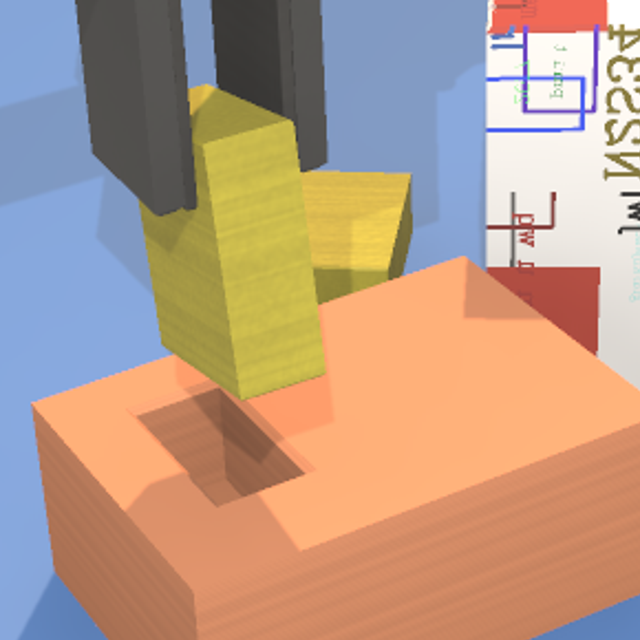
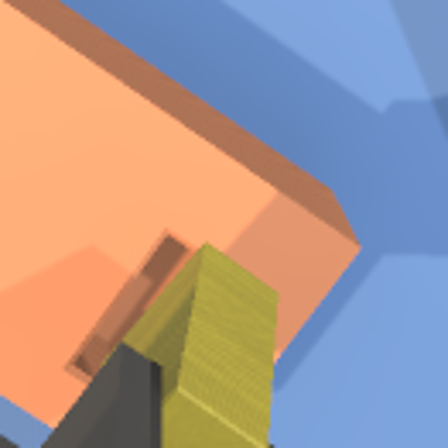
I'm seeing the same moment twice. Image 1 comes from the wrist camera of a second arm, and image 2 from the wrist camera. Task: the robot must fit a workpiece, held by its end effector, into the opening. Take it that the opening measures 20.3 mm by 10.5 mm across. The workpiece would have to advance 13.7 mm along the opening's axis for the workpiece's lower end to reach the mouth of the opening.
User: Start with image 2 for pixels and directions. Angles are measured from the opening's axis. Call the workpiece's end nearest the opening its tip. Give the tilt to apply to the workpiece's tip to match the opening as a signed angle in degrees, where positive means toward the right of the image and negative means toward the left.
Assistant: -8°

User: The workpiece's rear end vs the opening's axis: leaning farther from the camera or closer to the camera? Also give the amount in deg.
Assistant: Farther, 8°

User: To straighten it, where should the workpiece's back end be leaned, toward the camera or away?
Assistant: It should be leaned toward the camera.

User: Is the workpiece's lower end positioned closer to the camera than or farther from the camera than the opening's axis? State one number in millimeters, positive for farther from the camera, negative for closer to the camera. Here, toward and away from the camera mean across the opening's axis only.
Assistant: -5.5

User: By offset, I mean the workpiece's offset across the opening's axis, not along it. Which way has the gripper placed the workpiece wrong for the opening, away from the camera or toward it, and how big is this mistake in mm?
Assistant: Toward the camera, 5.5 mm.
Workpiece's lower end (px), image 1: (242, 361)
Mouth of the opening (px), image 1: (218, 438)
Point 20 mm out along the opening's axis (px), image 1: (206, 281)
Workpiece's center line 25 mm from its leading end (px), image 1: (208, 129)
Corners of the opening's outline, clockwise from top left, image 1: (135, 410), (218, 381), (306, 468), (219, 500)
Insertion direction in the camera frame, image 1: [0.08, 0.81, 0.58]
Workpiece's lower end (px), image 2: (188, 327)
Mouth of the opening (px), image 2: (155, 326)
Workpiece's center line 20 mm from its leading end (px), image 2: (166, 442)
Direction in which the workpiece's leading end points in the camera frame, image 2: [0.13, -0.32, 0.94]
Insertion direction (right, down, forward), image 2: [0.00, -0.18, 0.98]
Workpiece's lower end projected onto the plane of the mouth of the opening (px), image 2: (185, 281)
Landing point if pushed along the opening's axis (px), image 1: (249, 468)

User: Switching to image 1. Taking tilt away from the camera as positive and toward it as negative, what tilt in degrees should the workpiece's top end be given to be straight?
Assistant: -11°

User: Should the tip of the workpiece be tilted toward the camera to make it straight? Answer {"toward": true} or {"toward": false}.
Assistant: {"toward": false}
